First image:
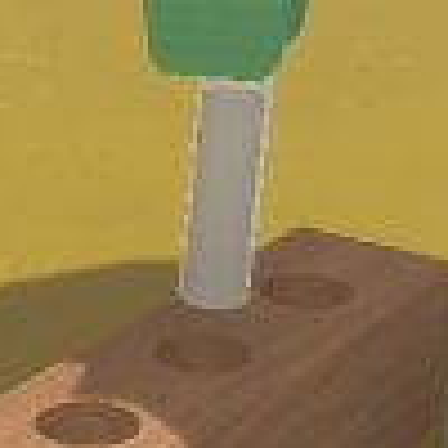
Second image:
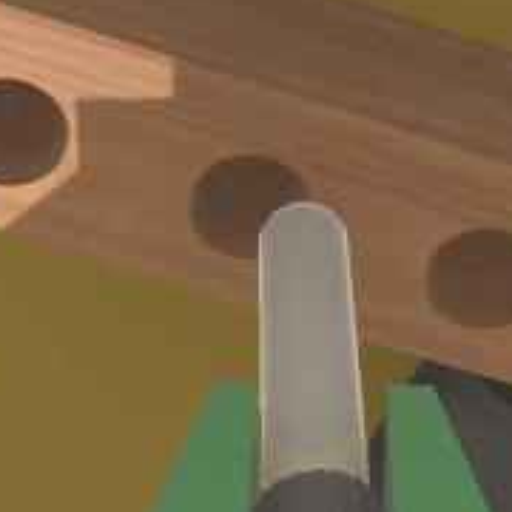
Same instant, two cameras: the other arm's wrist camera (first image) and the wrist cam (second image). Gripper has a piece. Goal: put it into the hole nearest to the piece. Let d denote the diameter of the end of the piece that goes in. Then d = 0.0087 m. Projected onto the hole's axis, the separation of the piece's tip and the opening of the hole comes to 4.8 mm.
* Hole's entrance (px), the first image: [203, 353]
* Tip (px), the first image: [212, 298]
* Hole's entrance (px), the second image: [250, 207]
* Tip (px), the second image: [302, 235]
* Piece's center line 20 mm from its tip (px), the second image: [310, 383]
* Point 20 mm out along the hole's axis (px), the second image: [238, 344]
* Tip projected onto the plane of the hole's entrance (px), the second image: [303, 205]
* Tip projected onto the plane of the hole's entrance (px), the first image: [210, 336]
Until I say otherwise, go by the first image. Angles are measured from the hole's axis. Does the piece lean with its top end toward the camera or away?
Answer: away
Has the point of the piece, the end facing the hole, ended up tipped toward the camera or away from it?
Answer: Toward the camera
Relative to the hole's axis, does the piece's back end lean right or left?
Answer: Right
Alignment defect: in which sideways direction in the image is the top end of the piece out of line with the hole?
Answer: Right
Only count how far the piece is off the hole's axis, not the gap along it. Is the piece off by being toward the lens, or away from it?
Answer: Away from the lens, 5.4 mm.
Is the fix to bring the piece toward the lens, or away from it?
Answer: Toward the lens, 5.4 mm.
